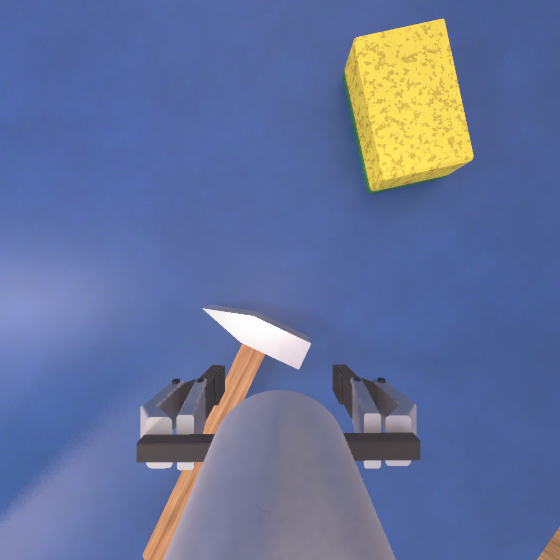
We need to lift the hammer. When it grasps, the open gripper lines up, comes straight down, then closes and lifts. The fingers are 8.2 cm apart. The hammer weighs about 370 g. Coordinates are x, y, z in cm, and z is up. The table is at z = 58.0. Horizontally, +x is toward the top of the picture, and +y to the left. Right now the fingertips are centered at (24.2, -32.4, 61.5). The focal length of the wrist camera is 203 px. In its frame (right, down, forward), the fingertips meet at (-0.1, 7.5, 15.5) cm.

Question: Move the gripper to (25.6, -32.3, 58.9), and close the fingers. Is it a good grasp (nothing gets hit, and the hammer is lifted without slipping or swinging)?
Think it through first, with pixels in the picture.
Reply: Open fingertips: (231, 348) and (323, 348)
Their height above the table: 0.9 cm
Way in: clear.
The fingers overlap it by 1.5 cm from their tips.
Width at the pads: 6.4 cm
Once gripped, the pads press on it about 20° from head-on.
Weight: about 370 g
Center of mass: (257, 347), 1.2 cm horizontally from the middle of where it's gripped
The pads can hold that.
Answer: Yes.

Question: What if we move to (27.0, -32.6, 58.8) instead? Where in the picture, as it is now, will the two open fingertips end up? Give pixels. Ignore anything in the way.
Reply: (235, 332) and (326, 332)

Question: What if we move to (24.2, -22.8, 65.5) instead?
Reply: (35, 413) and (181, 412)

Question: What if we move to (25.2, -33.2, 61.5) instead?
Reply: (235, 364) and (342, 364)
